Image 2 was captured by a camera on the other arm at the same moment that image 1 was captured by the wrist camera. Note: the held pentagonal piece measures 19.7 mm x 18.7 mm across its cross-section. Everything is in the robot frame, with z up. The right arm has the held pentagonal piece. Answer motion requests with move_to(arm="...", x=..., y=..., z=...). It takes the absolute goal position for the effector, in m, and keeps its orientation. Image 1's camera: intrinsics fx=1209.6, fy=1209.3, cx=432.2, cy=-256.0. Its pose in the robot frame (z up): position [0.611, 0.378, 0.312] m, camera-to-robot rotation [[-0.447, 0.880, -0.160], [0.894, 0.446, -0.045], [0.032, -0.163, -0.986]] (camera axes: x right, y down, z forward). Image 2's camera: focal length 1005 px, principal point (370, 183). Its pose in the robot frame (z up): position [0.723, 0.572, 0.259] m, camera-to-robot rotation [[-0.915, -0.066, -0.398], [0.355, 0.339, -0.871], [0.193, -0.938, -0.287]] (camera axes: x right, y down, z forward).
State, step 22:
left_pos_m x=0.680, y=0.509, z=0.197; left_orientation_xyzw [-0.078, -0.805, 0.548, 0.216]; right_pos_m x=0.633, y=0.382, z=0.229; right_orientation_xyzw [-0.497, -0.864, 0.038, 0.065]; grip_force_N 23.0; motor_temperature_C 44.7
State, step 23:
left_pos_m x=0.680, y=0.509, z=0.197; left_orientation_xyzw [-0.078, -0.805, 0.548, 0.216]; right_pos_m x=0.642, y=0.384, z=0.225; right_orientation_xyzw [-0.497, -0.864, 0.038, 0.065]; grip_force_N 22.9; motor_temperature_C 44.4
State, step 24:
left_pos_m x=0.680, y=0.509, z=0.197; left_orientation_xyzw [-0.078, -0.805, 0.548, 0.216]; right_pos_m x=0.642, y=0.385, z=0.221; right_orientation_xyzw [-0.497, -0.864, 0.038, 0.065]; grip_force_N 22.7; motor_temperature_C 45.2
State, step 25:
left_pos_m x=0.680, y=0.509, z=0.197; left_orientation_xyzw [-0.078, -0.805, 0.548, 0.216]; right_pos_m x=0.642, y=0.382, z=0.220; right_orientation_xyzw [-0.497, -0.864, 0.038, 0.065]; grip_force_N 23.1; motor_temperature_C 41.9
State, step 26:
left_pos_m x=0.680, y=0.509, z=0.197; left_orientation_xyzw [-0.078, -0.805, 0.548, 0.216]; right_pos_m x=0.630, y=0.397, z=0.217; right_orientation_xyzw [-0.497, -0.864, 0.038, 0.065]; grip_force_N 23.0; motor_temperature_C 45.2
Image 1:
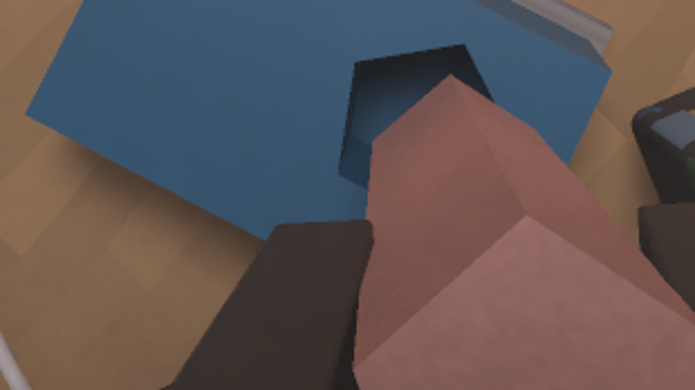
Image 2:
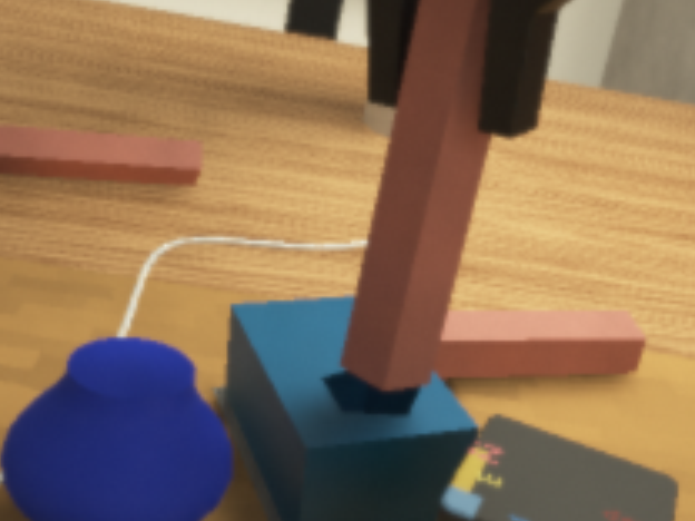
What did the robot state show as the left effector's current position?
x=0.680, y=0.509, z=0.197
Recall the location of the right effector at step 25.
x=0.642, y=0.382, z=0.220
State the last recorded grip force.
23.0 N
